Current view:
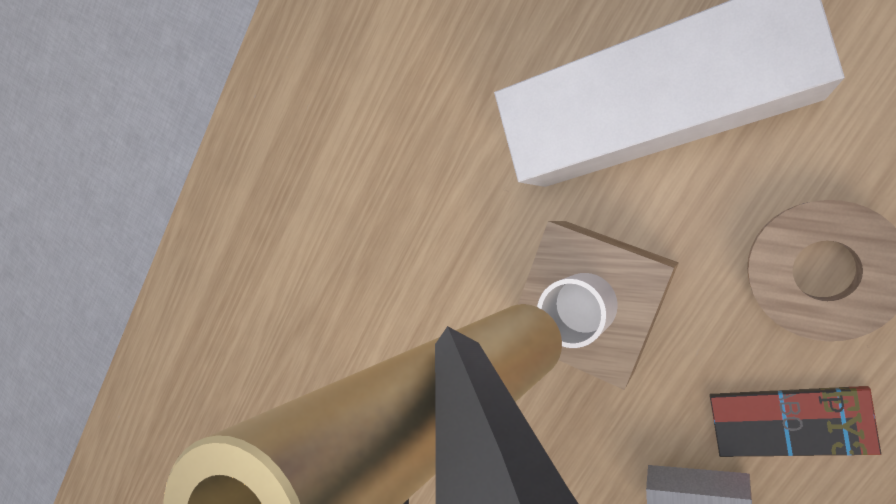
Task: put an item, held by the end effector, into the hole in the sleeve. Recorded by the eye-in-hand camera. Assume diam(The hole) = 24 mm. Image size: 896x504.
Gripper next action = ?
It's lined up and straight, so guide it straight in.
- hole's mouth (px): [570, 313]
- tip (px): [524, 341]
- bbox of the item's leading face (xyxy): [489, 304, 561, 378]
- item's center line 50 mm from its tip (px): [462, 381]
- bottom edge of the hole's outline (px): [570, 343]
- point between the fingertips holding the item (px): [421, 389]
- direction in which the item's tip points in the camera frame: [0.40, -0.05, 0.91]
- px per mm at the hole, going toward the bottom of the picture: 2.5
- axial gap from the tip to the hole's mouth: 62.3 mm
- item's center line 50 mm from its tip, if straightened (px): [463, 380]
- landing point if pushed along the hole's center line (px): [569, 313]
